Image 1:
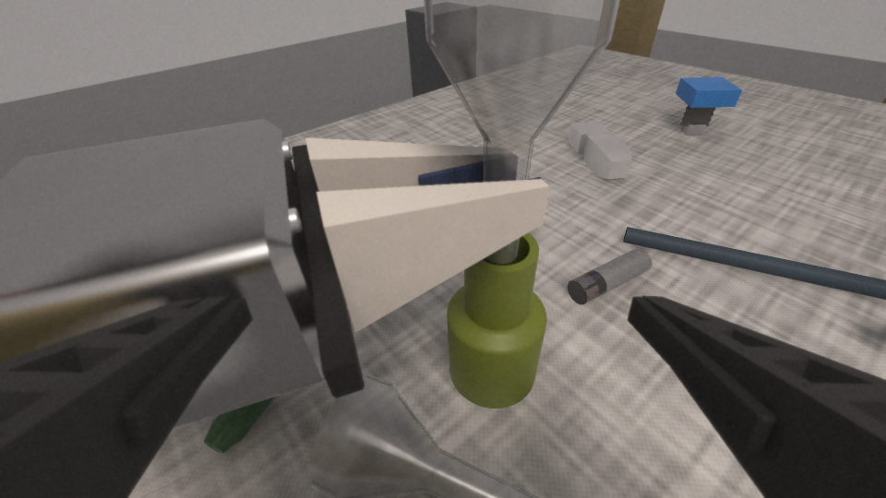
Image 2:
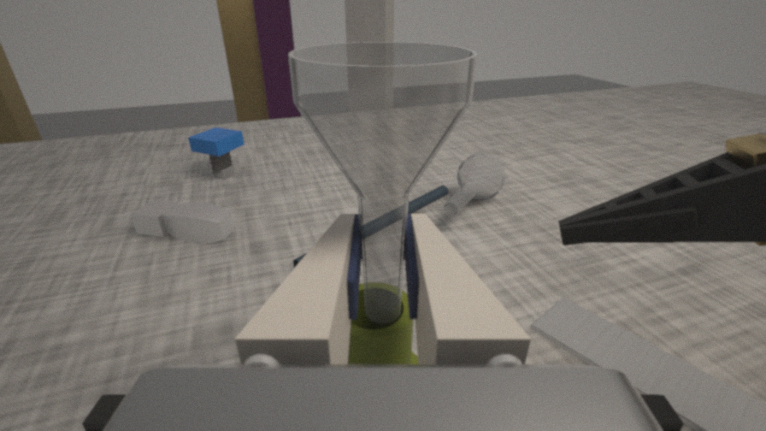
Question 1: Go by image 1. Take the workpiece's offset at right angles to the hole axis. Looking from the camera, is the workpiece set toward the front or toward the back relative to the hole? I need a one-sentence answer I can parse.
It is set toward the front.
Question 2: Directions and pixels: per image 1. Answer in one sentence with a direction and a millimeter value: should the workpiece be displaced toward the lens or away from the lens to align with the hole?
It should be displaced 3 mm away from the lens.
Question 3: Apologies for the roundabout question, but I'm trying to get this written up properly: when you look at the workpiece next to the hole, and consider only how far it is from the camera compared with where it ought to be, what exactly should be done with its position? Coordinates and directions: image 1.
Move it farther from the camera
